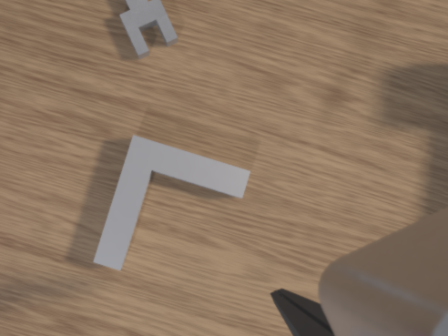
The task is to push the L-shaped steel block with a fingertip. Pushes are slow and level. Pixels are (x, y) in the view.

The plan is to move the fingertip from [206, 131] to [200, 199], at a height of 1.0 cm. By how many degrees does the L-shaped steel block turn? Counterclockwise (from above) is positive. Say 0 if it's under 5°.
-27
